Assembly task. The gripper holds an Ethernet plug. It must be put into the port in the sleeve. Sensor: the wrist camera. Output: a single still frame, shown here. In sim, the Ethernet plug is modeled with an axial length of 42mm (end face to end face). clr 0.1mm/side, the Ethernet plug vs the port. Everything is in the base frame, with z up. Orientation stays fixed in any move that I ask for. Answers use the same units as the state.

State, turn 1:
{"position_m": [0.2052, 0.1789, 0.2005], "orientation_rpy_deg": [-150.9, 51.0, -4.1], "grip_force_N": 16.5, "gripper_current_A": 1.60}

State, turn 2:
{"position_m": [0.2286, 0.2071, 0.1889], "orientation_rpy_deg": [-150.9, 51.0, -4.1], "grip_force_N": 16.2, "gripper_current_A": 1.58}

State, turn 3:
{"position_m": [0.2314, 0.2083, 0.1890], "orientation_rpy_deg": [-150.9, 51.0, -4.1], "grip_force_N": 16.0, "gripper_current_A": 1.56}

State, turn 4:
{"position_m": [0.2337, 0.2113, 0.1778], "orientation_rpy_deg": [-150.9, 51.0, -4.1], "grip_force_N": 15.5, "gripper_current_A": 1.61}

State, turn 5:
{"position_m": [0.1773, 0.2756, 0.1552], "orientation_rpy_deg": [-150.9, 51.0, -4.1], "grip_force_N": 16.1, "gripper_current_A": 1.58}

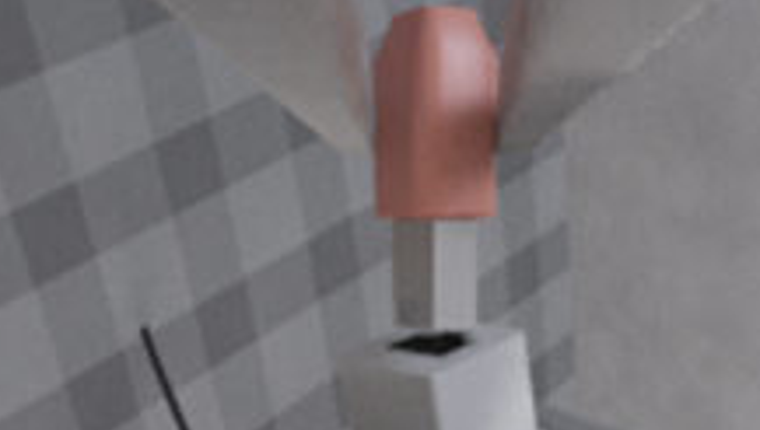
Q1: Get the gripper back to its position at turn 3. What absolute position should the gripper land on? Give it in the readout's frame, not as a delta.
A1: [0.2314, 0.2083, 0.1890]

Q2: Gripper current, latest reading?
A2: 1.58 A
